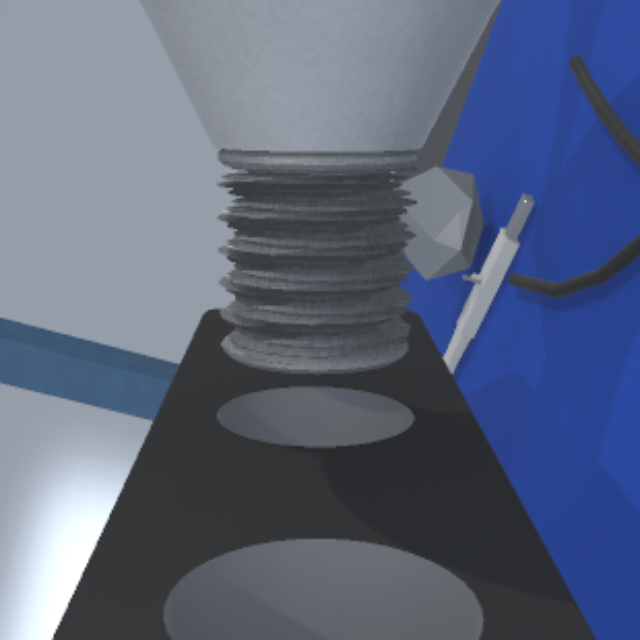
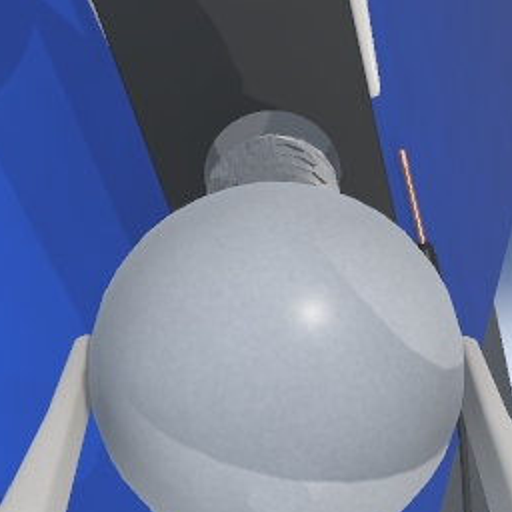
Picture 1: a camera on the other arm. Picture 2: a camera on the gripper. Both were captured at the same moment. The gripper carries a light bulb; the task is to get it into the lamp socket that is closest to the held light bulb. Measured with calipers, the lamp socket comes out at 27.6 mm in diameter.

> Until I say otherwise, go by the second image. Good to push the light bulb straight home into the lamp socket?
Yes. It's lined up and straight, so guide it straight in.
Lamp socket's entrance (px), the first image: (315, 413)
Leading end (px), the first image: (315, 351)
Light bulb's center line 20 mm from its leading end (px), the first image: (316, 197)
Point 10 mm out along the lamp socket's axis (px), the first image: (316, 343)
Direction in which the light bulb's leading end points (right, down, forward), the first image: [0.00, 0.92, 0.40]
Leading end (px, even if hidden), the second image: (272, 193)
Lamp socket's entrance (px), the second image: (272, 176)
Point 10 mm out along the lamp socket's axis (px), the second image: (272, 198)
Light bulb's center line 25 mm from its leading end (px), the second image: (274, 257)
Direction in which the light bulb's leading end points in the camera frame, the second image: [-0.01, -0.58, 0.82]
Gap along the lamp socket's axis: 9.0 mm
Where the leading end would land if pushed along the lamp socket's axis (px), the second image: (272, 174)
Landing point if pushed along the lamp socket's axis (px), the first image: (314, 414)
